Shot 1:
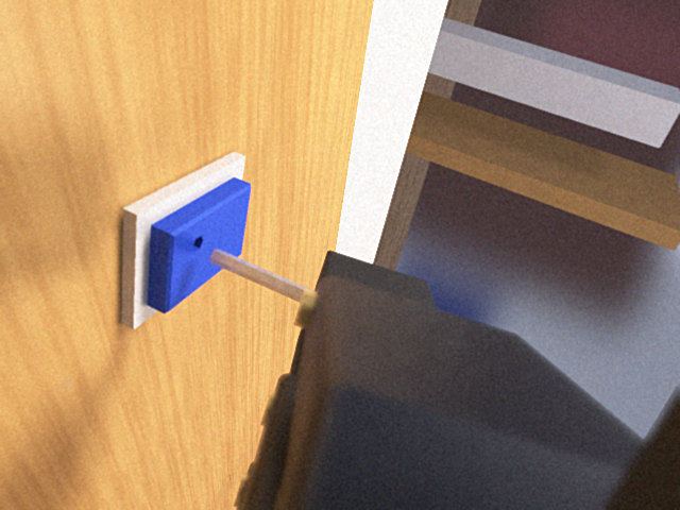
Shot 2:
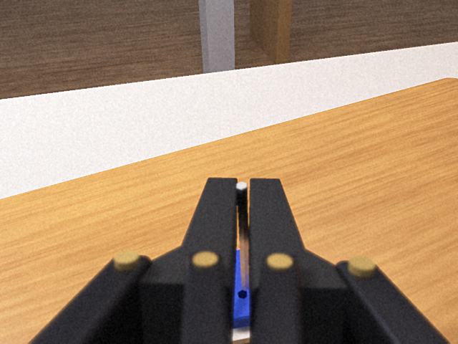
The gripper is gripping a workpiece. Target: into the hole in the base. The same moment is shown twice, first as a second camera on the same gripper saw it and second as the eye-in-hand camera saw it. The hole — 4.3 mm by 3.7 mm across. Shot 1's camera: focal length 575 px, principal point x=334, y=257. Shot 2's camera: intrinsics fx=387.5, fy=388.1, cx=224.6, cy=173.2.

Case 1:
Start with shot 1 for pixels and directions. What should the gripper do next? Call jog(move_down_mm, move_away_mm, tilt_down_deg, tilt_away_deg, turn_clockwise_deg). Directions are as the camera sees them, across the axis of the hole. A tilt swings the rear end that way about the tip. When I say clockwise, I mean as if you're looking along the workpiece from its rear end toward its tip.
jog(-1.0, -0.7, 1, 2, -13)
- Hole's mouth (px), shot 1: x=197, y=243
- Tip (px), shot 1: x=213, y=255
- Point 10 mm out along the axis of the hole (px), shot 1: x=234, y=260
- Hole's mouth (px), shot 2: x=242, y=294
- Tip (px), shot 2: x=245, y=286
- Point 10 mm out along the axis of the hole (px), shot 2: x=242, y=278
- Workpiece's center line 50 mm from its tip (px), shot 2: x=242, y=188
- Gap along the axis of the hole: 4 mm
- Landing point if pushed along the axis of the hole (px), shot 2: x=245, y=293
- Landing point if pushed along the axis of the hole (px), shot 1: x=197, y=248
